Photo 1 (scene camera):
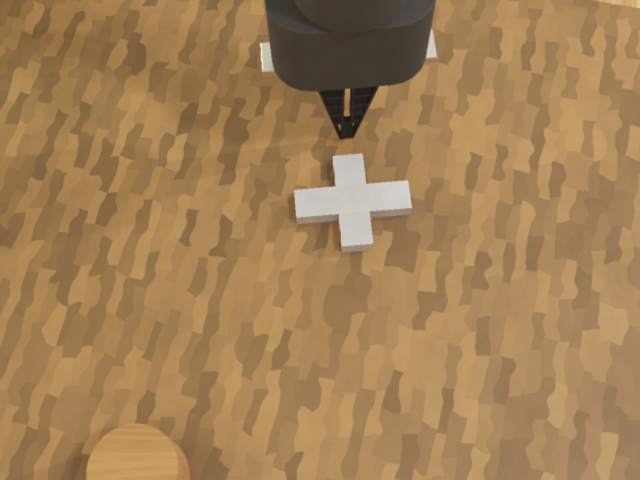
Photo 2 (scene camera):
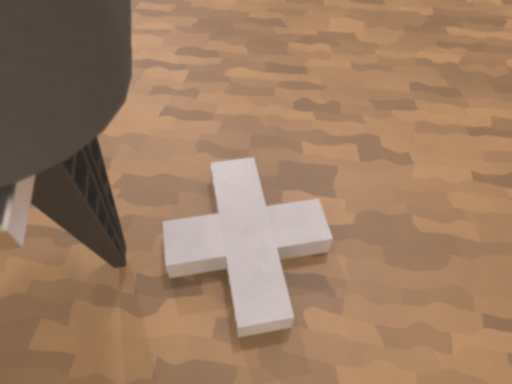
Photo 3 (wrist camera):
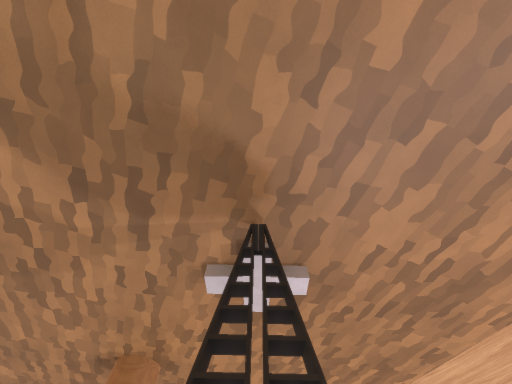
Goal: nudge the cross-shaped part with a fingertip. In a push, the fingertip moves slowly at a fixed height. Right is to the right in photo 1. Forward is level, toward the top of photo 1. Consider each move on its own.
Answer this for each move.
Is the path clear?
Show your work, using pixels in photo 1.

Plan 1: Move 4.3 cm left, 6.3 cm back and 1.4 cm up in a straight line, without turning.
Path of the gripper's tip: (346, 136) to (286, 204)
Height above the table: 0.4 cm to 1.9 cm
After 2.4 cm, a finger hits the cross-shaped part at (333, 156).
Answer: No.

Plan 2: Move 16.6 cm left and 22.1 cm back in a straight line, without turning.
Path of the gripper's tip: (346, 136) to (95, 434)
Height above the table: 0.4 cm to 0.4 cm
After 2.4 cm, a finger hits the cross-shaped part at (332, 156).
Answer: No.

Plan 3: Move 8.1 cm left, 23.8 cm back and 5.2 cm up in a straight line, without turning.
Path of the gripper's tip: (346, 136) to (212, 448)
Height above the table: 0.4 cm to 5.7 cm
After 1.9 cm, a finger hits the cross-shaped part at (341, 155).
Answer: No.
